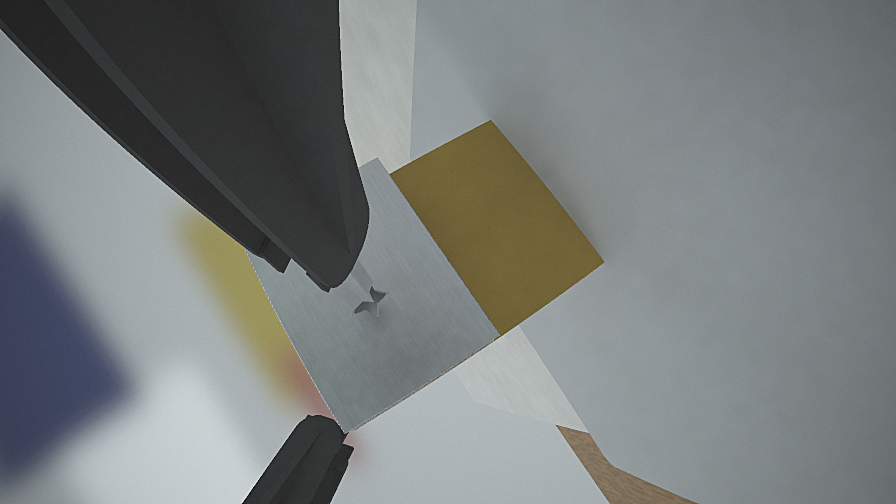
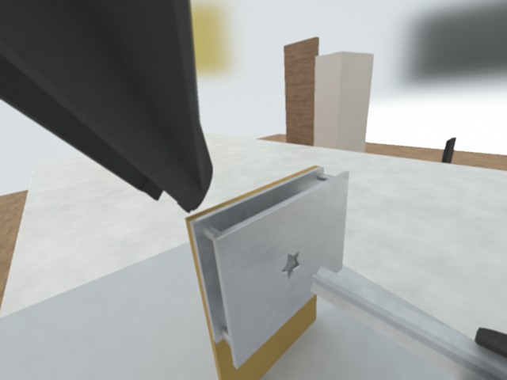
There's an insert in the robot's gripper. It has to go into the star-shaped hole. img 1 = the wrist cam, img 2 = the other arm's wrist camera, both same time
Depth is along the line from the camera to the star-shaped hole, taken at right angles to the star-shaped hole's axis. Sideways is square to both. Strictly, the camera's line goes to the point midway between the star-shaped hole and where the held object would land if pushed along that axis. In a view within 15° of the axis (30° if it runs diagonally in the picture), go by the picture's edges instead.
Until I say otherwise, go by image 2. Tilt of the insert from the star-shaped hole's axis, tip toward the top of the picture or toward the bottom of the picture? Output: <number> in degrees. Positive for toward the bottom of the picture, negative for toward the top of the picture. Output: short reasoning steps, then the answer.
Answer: Tip at (317, 279)
50 mm back along its center line: (443, 347)
If it were straight, that would be at (442, 351)
The difference has a component of 3.9 px toward the top of the picture
At about 3.03 px/mm, that's 3.9 / 3.03 = 1.3 mm
Its tail end leans asin(1.3 / 50) = 1° that way, so its tip points toward the bottom of the picture
So: 1

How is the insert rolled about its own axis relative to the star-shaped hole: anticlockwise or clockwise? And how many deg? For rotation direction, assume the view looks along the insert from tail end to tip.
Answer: anticlockwise, 25°

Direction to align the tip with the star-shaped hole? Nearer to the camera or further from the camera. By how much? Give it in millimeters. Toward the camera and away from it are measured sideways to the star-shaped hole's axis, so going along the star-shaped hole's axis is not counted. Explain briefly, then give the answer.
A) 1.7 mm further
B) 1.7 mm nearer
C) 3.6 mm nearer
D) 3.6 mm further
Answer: Image 2: tip at (317, 279), star-shaped hole at (292, 264)
Image 1: tip at (359, 292), star-shaped hole at (367, 298)
Let g be the gap along the axis, d the offset away from image 2's camera, and s the offset downward in image 2
s ≈ 0.1 mm
In image 2 it looks 13.8 mm out along the axis: 0.87 g + 0.5 d = 13.8
In image 1 it looks -1.2 mm across the axis (right is positive): 0.74 d + 0.67 s = -1.2
Solving: g = 16.8 mm, d = -1.7 mm
So: A

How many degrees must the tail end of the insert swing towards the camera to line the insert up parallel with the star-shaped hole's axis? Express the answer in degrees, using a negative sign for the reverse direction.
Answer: -2
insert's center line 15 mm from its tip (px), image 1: (351, 283)
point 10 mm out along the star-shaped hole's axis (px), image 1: (363, 292)
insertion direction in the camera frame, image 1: [-0.03, 0.33, 0.94]
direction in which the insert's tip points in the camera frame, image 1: [0.00, 0.30, 0.95]
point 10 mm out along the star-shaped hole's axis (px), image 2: (307, 273)
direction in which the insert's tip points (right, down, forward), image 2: [-0.66, -0.19, 0.73]
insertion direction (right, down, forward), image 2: [-0.66, -0.23, 0.71]
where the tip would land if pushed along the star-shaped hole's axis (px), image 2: (290, 263)
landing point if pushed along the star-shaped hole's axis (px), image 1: (366, 302)
